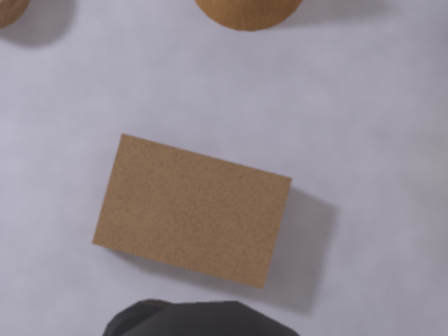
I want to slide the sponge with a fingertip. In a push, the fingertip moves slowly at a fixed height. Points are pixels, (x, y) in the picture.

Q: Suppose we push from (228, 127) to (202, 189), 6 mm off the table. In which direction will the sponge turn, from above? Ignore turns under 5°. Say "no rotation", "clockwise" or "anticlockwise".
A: no rotation
